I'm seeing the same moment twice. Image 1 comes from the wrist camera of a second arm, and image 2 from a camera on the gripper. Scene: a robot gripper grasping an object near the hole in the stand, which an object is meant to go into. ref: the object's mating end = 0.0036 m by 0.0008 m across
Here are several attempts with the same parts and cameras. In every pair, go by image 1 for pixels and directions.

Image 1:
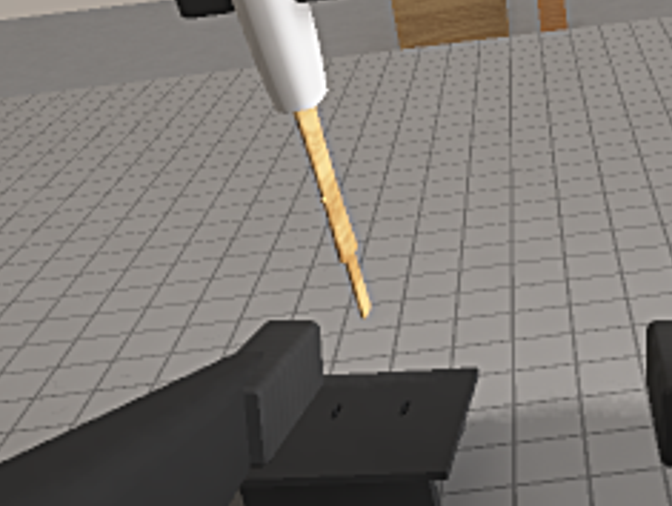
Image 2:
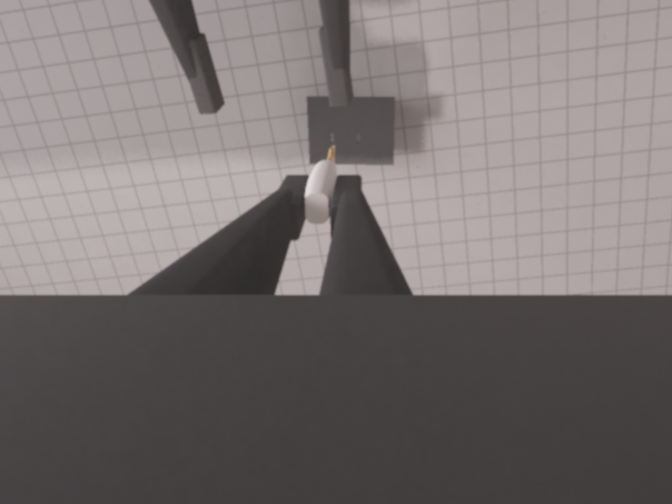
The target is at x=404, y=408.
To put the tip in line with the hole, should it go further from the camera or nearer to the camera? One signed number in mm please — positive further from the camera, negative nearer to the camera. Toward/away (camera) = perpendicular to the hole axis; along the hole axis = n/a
-0.9

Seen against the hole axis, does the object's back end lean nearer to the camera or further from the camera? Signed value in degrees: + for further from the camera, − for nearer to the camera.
-2
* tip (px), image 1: x=366, y=312
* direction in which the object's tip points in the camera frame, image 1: [0.15, 0.83, 0.53]
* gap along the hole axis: 17.8 mm

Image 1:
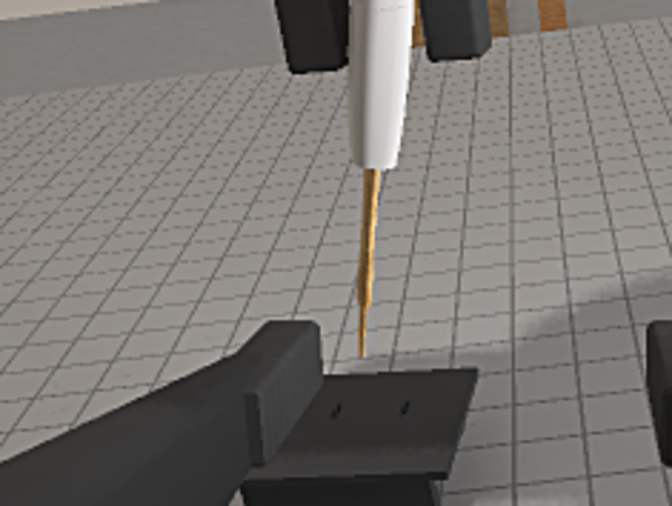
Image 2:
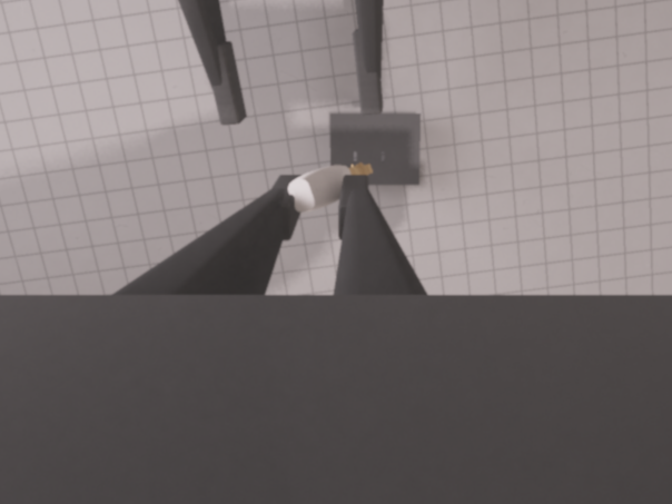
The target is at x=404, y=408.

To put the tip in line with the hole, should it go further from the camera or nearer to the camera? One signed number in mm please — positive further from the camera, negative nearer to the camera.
-5.3

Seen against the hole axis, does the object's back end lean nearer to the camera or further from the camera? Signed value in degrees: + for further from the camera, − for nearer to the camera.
-8
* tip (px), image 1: x=360, y=351
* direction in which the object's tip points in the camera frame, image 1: [-0.16, 0.82, 0.55]
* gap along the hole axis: 9.0 mm

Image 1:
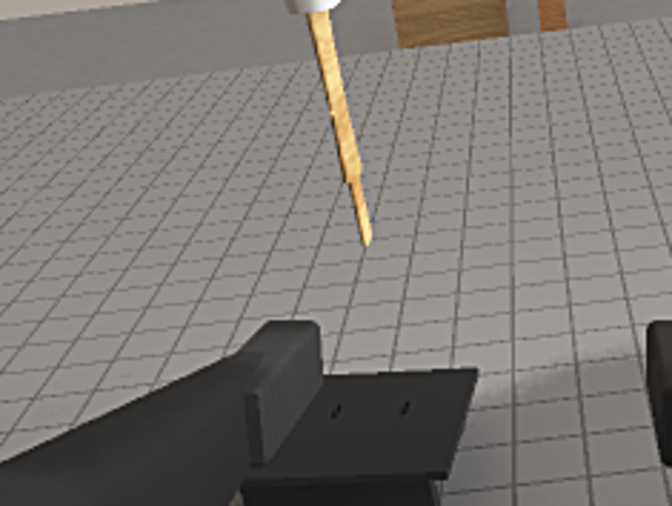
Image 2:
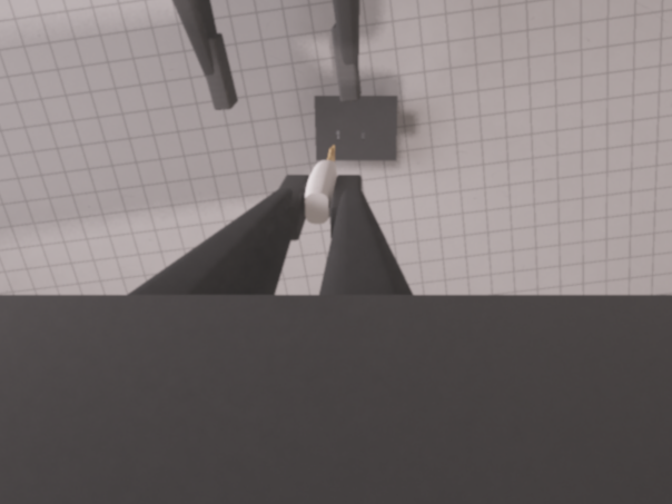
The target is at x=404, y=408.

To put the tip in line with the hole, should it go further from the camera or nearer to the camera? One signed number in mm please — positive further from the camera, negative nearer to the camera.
0.0

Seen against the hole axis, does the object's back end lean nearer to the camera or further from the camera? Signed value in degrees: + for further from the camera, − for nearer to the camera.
0
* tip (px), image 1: x=367, y=241
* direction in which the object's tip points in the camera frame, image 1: [0.11, 0.86, 0.49]
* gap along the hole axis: 29.6 mm

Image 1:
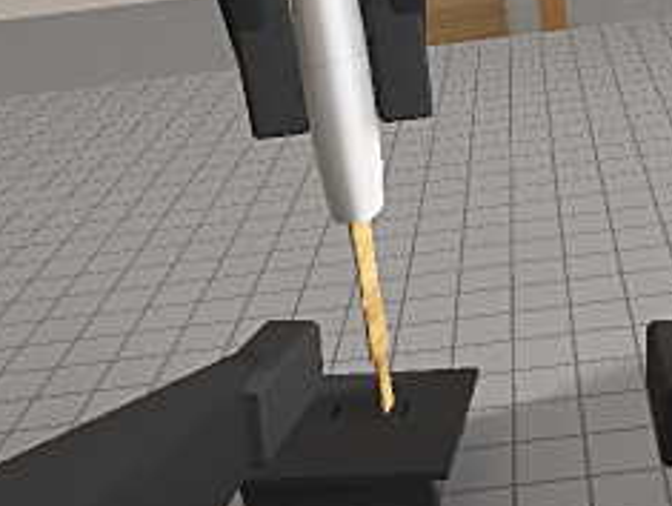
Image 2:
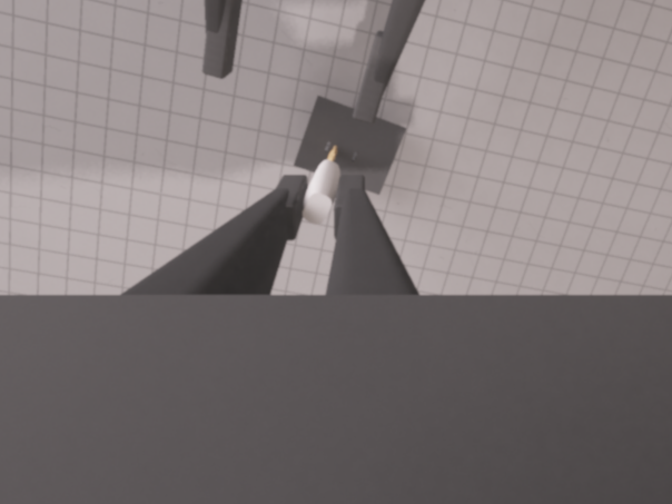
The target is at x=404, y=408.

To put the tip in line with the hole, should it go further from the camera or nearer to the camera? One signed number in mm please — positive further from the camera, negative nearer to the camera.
-1.1

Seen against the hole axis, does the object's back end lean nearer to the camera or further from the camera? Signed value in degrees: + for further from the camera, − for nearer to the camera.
-1
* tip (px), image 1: x=388, y=407
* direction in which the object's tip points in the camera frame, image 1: [0.04, 0.87, 0.50]
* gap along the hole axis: 0.2 mm

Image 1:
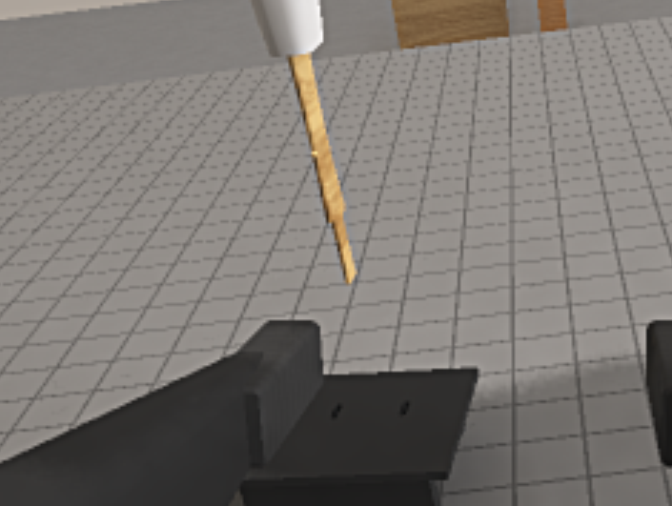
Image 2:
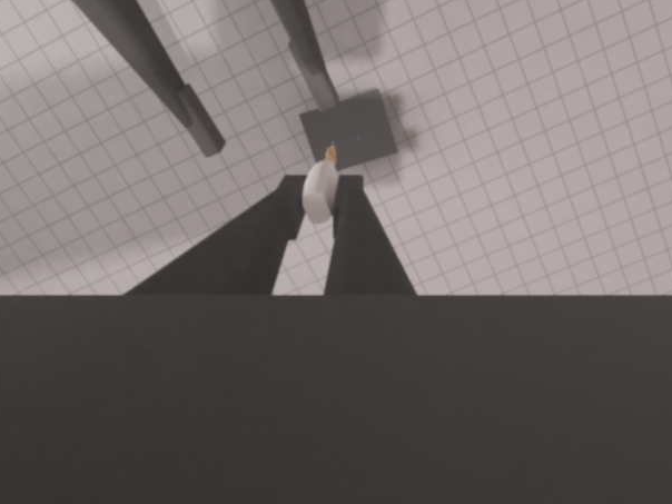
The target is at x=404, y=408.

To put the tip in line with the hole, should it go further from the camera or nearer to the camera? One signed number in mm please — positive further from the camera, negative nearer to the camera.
1.9

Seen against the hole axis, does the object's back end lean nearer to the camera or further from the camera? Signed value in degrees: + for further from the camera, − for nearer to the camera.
0
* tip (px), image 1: x=350, y=278
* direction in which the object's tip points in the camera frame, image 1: [0.11, 0.86, 0.49]
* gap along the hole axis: 25.1 mm
